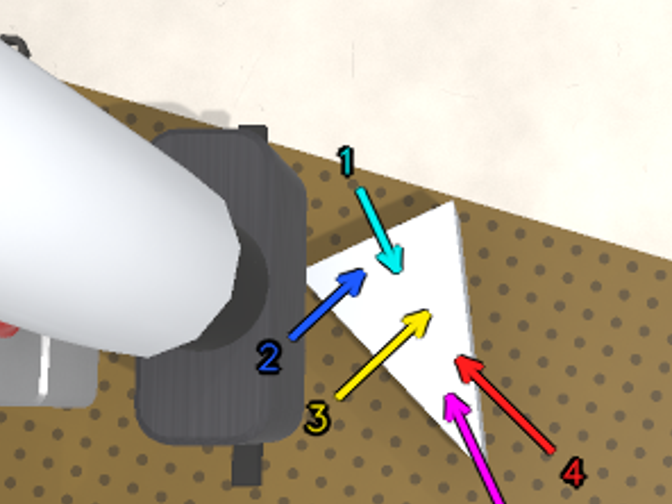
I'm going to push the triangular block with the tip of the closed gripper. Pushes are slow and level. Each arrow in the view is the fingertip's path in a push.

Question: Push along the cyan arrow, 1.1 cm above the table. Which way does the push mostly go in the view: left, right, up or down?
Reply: down

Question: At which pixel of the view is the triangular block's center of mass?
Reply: (416, 319)

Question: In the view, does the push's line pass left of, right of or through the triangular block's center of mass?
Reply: Through it

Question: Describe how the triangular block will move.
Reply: It slides along with almost no turn.
